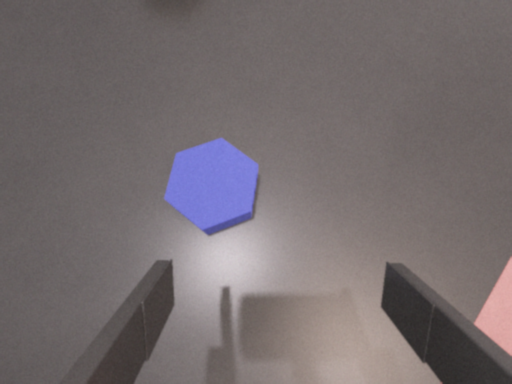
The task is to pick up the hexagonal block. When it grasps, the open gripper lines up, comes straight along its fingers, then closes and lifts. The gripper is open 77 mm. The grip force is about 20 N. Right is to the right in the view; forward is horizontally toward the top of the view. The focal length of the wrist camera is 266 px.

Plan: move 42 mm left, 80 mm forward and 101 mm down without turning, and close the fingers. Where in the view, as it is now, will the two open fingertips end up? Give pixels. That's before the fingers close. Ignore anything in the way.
(166, 178) and (260, 179)

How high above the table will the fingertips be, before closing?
20 mm

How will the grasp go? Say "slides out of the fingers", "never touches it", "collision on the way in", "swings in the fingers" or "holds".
holds
